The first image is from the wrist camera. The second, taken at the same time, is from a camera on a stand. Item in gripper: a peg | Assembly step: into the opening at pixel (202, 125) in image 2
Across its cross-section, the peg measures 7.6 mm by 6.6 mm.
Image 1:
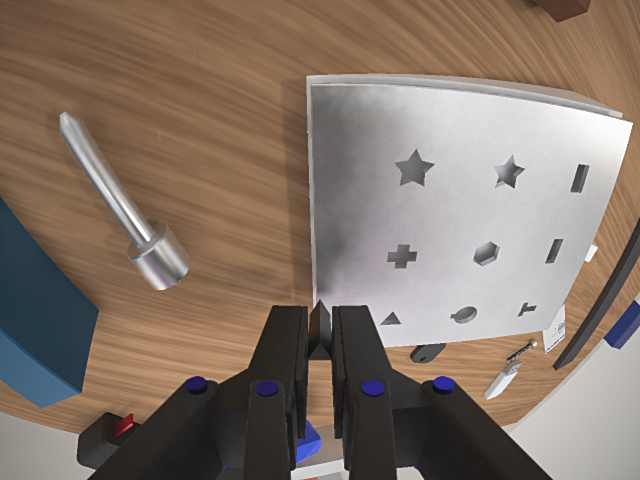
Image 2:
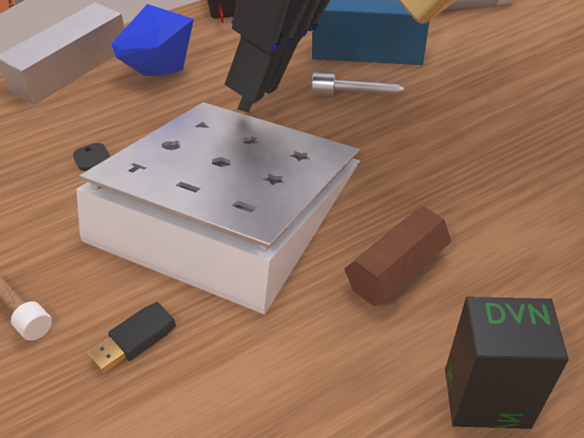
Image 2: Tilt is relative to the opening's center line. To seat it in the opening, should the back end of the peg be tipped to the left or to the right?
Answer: left

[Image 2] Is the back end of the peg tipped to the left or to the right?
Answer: right

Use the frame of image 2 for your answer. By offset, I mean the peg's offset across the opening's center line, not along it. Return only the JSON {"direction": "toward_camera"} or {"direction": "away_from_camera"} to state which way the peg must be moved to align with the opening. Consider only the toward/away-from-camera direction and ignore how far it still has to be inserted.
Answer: {"direction": "toward_camera"}

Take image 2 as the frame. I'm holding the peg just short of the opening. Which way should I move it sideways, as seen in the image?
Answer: Left.

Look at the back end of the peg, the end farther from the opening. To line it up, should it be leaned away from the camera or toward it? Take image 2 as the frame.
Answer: Away

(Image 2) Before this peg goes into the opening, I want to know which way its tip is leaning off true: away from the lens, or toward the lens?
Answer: Away from the lens
